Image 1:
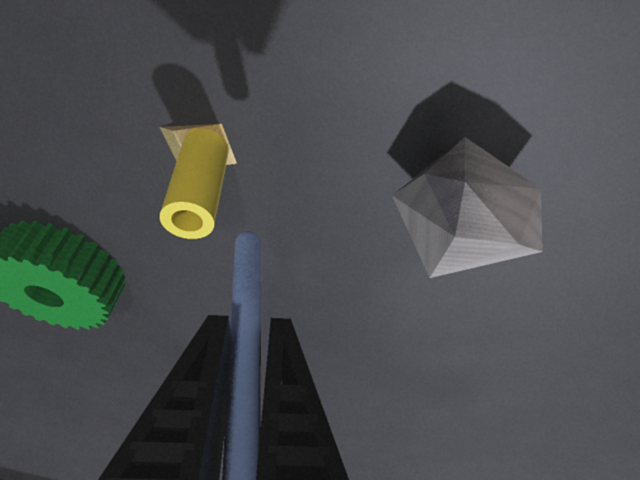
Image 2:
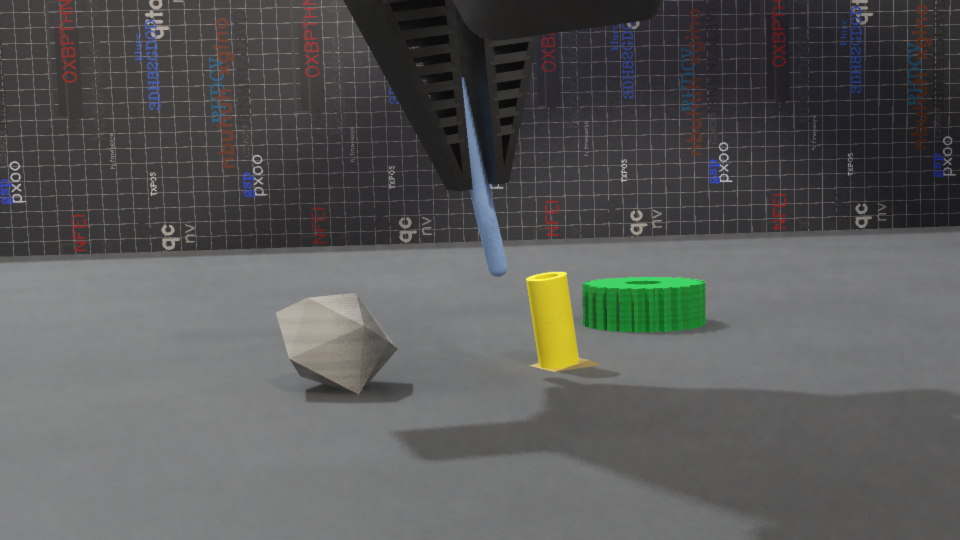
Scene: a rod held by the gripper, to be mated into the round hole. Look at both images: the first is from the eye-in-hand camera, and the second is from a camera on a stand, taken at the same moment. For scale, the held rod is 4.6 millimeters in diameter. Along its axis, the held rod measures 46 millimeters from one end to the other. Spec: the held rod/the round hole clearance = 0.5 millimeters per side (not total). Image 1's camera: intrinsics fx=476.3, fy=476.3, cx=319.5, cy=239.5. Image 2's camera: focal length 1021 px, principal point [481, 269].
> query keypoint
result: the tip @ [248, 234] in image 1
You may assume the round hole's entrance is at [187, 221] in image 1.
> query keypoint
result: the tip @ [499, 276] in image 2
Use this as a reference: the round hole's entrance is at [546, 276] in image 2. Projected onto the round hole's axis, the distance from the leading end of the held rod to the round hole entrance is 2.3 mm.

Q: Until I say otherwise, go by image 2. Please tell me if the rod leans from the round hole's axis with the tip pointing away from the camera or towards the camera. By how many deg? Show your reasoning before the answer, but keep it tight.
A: If it were straight, the rod would be seen about 80° from end-on
It's seen about 79° from end-on
Its back end leans 80 - 79 = 1° towards the camera, so its tip points away from the camera
So: Away, 1 degree

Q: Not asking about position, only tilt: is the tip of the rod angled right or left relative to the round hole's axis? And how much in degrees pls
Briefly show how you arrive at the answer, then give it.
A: Tip at [499, 276]
30 mm back along its center line: [470, 149]
If it were straight, that would be at [479, 147]
The difference has a component of 9.6 px left
At about 4.43 px/mm, that's 9.6 / 4.43 = 2.2 mm
Its back end leans asin(2.2 / 30) = 4° that way, so its tip points right
So: Right, 4 degrees

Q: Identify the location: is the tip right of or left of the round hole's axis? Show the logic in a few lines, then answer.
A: Tip at [499, 276], round hole at [546, 276]
Gap along the axis ≈ 2.3 mm
Pushed straight in, it lands at [501, 285]
Its miss has a component of 45.7 px left
Scale that way ≈ 4.3 px/mm
Offset = 45.7 / 4.3 = 10.6 mm
So: Left

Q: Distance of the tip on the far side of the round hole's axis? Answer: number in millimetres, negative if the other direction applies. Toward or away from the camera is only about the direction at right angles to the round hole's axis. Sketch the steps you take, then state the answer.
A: Image 2: tip at [499, 276], round hole at [546, 276]
Image 1: tip at [248, 234], round hole at [187, 221]
Let g be the gap along the axis, d the offset away from image 2's camera, and s the offset to the right in image 2
s ≈ -10.6 mm
In image 2 it looks 1.6 mm out along the axis: 0.98 g + 0.18 d = 1.6
In image 1 it looks -0.3 mm out along the axis: 0.75 g + 0.66 d - 0.03 s = -0.3
Solving: g = 2.3 mm, d = -3.5 mm
So: -3.5

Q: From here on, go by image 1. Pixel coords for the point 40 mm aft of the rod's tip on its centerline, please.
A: [241, 476]

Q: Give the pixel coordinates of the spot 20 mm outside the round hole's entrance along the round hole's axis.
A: [162, 316]

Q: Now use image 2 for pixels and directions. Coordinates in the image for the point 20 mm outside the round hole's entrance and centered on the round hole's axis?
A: [533, 192]

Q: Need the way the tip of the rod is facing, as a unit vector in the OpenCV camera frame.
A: [0.23, 0.96, 0.18]

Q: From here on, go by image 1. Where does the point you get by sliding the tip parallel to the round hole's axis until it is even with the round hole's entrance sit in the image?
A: [249, 225]

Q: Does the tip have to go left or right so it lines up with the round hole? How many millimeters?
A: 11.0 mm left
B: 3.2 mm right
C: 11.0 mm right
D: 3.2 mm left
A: A

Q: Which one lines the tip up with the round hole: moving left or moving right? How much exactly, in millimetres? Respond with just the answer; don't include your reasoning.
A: Left, 11.0 mm
